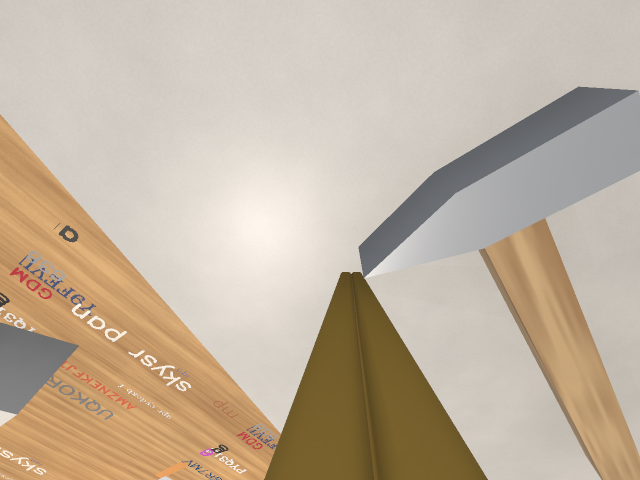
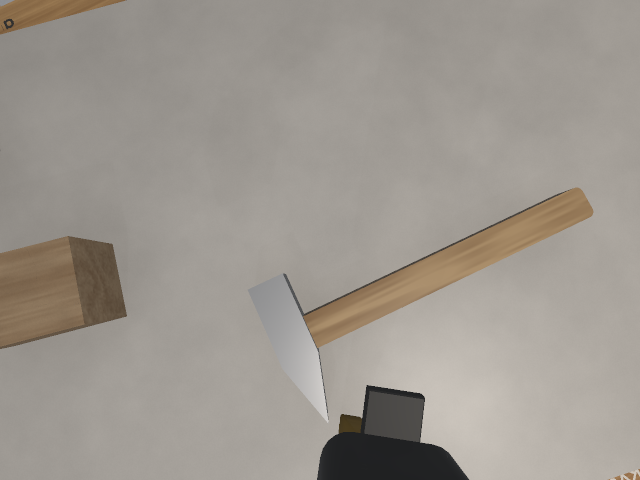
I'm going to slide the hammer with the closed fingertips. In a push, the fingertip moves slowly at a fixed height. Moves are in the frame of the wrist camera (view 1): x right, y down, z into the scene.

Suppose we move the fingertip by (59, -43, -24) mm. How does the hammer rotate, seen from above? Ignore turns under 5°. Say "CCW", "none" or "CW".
CW

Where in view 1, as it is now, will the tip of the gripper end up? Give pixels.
(517, 172)

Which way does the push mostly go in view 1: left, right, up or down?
right

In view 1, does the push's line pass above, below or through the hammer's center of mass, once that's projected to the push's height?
Above it

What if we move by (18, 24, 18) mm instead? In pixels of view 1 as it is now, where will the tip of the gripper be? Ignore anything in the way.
(383, 325)
